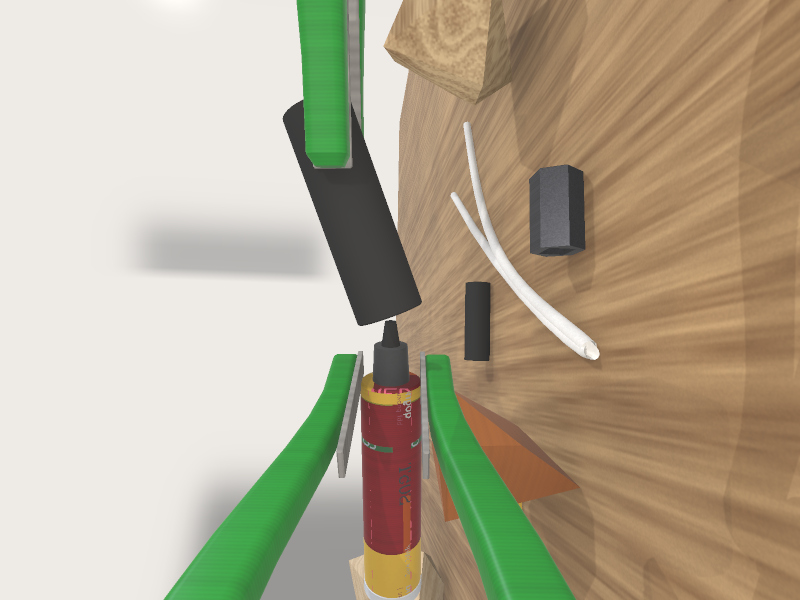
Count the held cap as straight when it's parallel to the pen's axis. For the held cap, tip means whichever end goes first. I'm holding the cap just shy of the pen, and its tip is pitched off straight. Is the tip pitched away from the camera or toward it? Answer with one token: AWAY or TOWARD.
TOWARD
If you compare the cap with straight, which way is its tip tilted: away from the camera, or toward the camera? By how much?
Toward the camera, 8 degrees
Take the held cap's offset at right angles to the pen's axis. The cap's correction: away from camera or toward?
Away from the camera.
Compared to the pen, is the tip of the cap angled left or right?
Right.
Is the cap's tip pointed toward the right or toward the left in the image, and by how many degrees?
Toward the right, 19°
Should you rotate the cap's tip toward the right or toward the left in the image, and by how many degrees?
Toward the left, 19°
